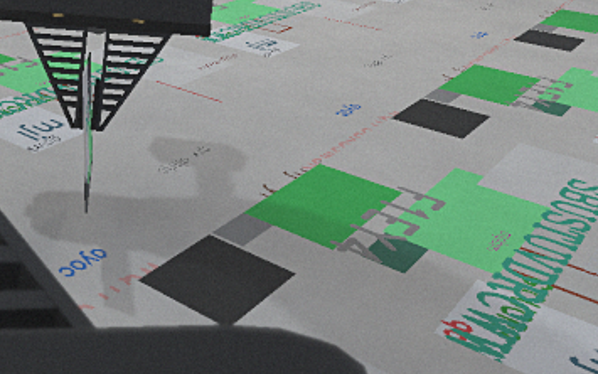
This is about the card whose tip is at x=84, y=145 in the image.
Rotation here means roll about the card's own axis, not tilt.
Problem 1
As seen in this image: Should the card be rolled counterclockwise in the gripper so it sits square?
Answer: No
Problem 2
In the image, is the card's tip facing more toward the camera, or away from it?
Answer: Toward
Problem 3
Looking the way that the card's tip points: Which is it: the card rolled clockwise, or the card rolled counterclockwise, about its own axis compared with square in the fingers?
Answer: Clockwise
